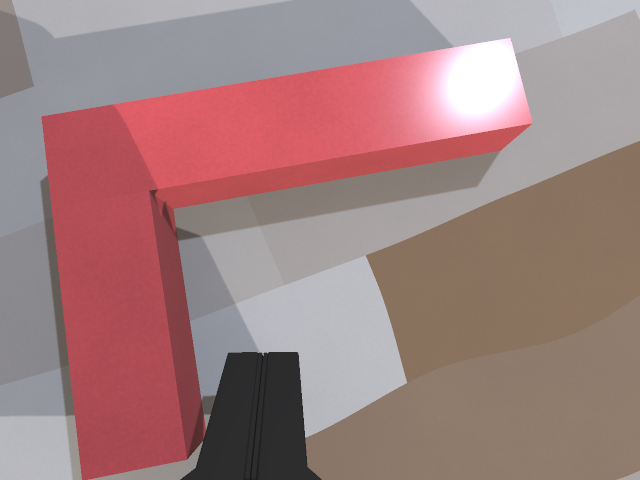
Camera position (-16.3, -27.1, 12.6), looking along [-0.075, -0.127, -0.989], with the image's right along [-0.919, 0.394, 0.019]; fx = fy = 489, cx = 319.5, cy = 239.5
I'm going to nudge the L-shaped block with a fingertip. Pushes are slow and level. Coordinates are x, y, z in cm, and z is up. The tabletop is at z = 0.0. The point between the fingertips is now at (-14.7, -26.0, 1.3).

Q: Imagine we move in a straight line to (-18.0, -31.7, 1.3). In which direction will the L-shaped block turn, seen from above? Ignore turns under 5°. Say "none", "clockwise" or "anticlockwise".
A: anticlockwise

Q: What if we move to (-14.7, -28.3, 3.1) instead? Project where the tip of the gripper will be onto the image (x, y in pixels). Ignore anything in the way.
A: (213, 289)
